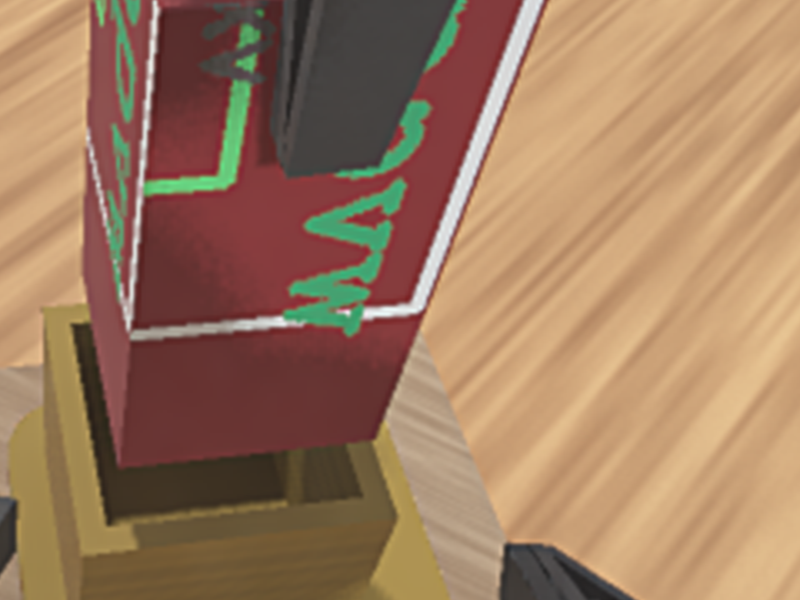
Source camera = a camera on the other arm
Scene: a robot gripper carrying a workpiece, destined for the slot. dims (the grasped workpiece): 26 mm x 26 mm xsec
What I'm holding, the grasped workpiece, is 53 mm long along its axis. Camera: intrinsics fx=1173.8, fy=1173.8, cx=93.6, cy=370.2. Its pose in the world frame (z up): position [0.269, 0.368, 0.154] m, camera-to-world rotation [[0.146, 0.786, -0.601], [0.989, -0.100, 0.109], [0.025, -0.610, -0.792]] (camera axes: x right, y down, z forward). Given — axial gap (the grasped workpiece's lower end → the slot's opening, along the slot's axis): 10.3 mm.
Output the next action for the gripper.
It's lined up and straight, so guide it straight in.
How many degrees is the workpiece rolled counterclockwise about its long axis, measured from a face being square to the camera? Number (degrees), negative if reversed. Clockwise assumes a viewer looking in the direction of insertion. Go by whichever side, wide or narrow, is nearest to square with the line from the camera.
+20
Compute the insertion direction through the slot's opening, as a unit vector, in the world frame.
[0.00, 0.00, -1.00]
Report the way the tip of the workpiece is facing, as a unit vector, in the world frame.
[0.00, -0.01, -1.00]
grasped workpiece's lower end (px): (220, 353)
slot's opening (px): (209, 406)
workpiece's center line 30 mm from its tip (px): (262, 134)
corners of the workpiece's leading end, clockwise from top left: (81, 273), (308, 253), (375, 441), (118, 469)
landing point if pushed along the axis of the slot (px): (210, 410)
